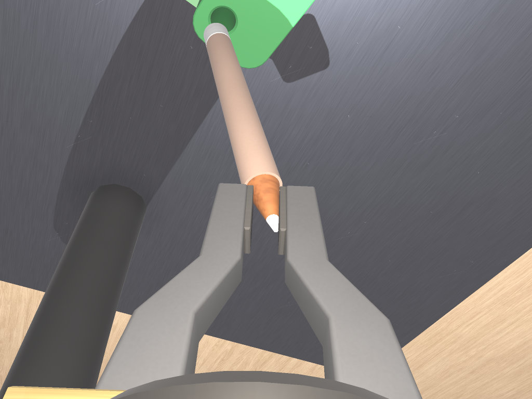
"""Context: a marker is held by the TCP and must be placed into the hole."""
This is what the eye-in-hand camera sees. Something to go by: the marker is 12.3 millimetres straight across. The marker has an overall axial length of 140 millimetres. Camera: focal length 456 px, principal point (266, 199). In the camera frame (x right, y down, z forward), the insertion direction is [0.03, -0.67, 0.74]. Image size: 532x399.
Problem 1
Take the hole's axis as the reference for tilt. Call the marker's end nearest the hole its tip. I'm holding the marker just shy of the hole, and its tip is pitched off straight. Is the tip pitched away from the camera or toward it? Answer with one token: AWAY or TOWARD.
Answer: AWAY
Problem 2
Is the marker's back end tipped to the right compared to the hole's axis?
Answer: Yes
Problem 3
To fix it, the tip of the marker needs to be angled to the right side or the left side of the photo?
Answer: It needs to be angled to the right side.
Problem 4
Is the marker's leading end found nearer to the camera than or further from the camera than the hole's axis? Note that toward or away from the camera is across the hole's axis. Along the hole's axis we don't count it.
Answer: Further
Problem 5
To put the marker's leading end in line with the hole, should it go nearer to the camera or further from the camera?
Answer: Nearer
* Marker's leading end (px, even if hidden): (215, 34)
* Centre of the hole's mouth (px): (223, 20)
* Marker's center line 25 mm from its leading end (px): (222, 55)
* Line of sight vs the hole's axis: 22 deg
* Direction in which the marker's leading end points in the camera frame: [-0.20, -0.65, 0.73]
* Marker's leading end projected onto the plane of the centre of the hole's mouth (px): (217, 26)
